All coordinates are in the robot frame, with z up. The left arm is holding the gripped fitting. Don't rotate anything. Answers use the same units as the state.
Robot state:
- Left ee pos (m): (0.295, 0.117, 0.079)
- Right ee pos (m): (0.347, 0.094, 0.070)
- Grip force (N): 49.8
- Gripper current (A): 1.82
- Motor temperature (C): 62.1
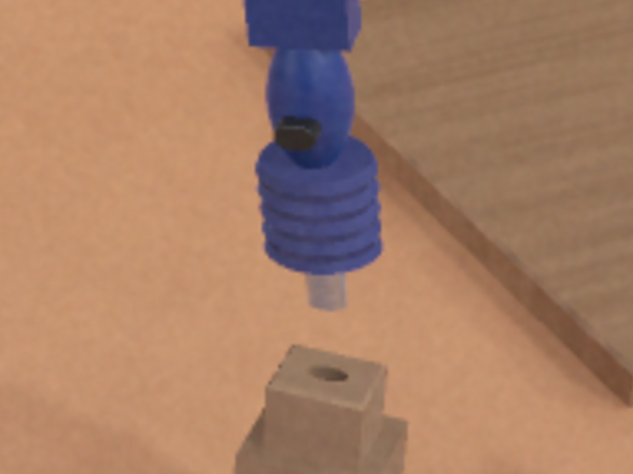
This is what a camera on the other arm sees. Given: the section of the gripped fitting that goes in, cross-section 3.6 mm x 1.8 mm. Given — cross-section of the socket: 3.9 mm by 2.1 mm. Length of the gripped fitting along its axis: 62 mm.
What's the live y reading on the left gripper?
0.117

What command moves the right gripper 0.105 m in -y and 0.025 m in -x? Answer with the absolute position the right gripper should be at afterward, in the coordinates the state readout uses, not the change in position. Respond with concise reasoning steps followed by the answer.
Now at (0.347, 0.094, 0.070)
Move by (-0.025, -0.105, 0.000)
x: 0.347 - 0.025 = 0.322
y: 0.094 - 0.105 = -0.011
z: 0.070 + 0.000 = 0.070
Answer: (0.322, -0.011, 0.070)
